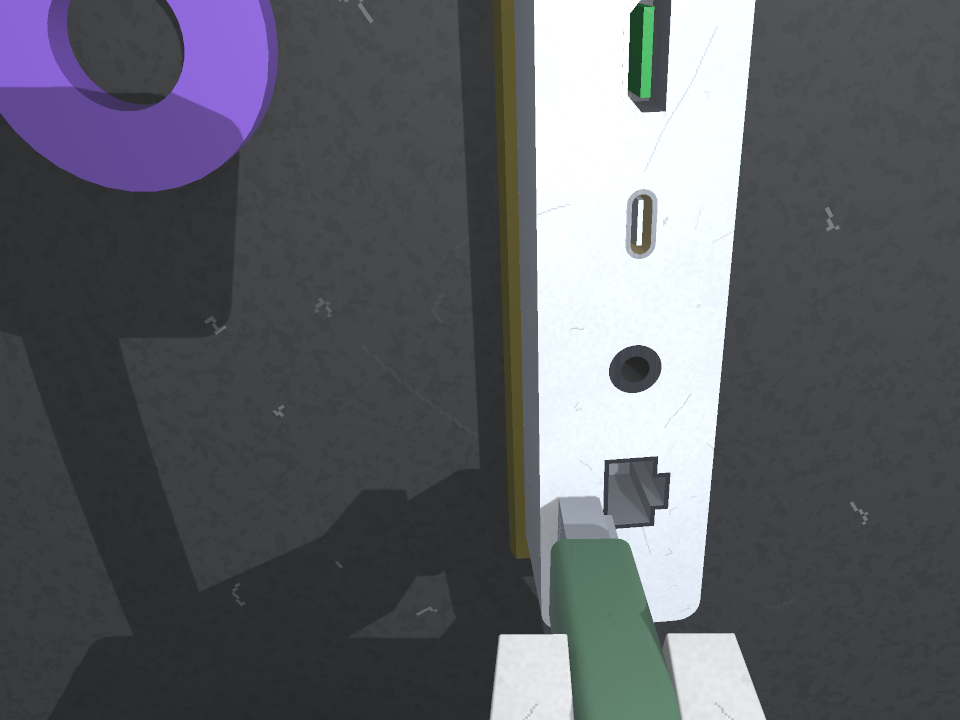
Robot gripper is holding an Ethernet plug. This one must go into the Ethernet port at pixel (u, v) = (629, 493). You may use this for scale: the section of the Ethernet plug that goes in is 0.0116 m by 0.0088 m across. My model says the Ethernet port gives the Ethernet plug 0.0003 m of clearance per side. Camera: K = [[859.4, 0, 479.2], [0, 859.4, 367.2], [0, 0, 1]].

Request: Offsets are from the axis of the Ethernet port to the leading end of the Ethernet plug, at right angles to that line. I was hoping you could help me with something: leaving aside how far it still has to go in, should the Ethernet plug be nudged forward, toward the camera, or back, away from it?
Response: forward
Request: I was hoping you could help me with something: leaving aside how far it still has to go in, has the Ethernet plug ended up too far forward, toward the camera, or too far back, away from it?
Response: back
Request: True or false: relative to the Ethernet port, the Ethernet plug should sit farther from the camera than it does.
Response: False
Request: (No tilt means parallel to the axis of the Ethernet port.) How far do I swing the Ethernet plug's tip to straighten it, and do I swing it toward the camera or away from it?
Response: 6°, toward the camera
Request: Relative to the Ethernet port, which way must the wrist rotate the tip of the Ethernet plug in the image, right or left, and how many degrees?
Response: Left, 2 degrees
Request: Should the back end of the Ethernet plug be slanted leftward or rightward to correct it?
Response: It should be slanted rightward.
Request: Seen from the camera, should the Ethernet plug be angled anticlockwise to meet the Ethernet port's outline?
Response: Yes
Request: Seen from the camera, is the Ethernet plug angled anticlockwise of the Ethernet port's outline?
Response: No
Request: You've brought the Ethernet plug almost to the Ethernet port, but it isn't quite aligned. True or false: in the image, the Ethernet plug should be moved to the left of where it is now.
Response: False
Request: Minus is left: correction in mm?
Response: 10 mm
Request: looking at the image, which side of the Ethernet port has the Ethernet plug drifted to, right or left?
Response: left
